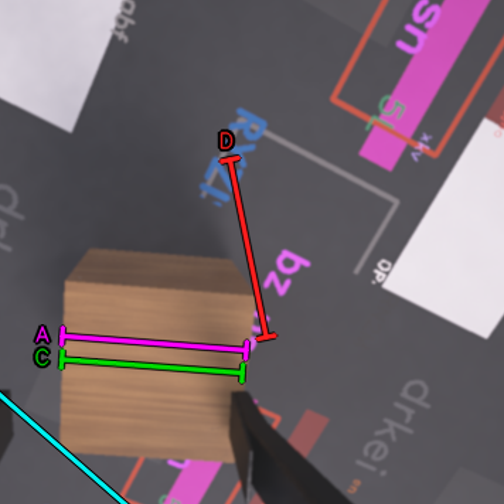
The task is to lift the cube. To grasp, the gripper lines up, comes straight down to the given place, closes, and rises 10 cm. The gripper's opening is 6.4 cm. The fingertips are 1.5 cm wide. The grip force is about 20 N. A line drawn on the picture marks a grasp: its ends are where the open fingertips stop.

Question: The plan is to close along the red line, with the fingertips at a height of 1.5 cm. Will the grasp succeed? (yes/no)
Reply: no
